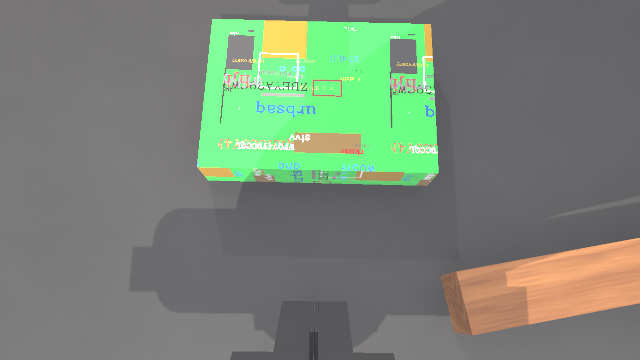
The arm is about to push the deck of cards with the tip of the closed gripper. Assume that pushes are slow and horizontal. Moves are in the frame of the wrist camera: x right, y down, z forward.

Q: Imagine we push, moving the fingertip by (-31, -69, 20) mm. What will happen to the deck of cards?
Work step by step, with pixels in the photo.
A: The push goes from (314, 326) to (240, 141).
In the photo, it goes mostly up.
The center of mass is at (319, 102).
The push's line passes left of the center of mass.
Pushing up, left of the center of mass, turns it clockwise.
Answer: It slides, and turns clockwise by about 20° (seen from above).
